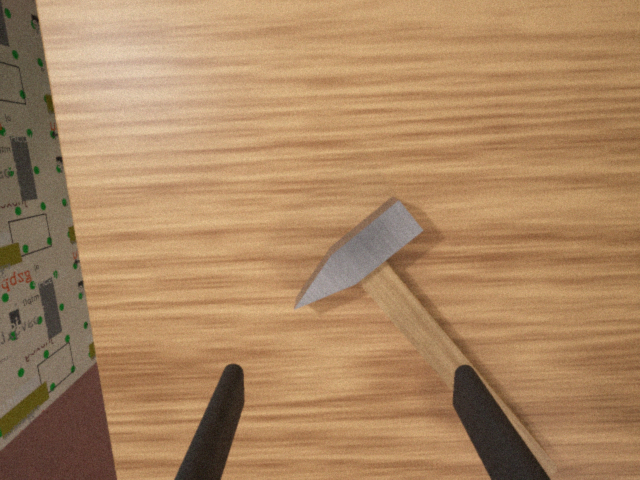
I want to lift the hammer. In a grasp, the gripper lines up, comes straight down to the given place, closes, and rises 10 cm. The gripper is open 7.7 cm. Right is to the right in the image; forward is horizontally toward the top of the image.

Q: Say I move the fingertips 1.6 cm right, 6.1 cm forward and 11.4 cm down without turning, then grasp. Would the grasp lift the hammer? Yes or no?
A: No

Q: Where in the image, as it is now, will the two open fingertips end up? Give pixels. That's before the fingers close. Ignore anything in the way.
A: (300, 193) and (428, 193)

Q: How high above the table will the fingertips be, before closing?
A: 1.0 cm

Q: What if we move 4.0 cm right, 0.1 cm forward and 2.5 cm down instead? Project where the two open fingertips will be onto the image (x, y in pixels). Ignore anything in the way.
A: (348, 354) and (529, 354)

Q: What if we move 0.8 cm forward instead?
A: (243, 366) and (454, 367)

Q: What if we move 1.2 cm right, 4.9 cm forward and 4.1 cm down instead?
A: (284, 236) and (458, 236)

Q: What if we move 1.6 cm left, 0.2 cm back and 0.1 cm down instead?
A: (200, 390) and (408, 392)

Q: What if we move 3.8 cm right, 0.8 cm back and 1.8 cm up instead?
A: (350, 439) and (583, 441)

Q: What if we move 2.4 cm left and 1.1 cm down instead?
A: (187, 371) and (382, 372)

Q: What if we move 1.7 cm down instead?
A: (251, 364) and (440, 365)
